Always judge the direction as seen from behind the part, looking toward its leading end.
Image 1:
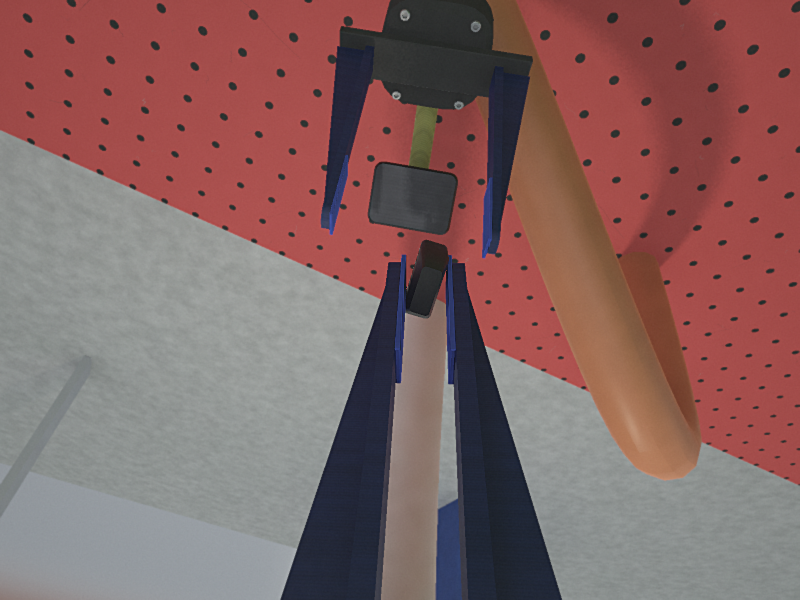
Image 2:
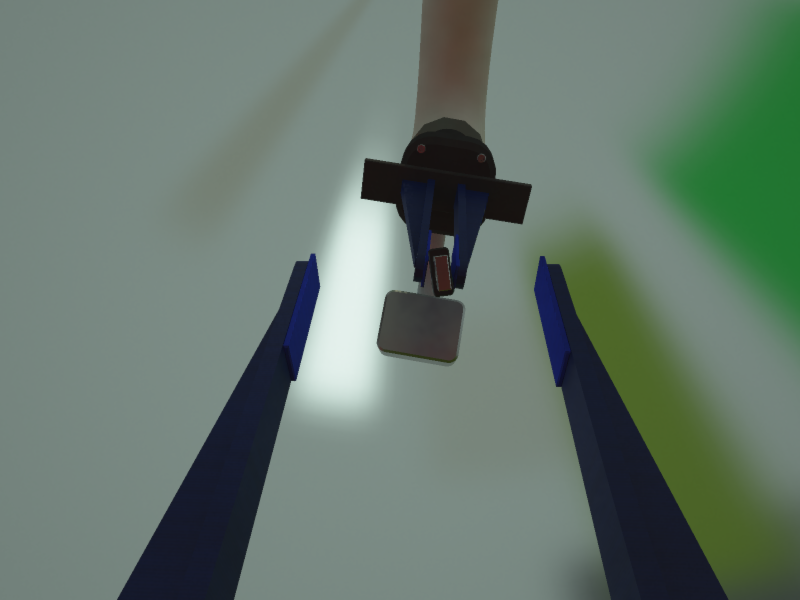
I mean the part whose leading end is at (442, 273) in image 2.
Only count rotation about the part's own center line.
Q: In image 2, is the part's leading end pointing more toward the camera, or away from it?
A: toward
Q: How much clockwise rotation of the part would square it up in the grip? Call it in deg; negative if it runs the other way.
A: -17
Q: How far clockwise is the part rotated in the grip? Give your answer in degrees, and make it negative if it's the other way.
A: +17
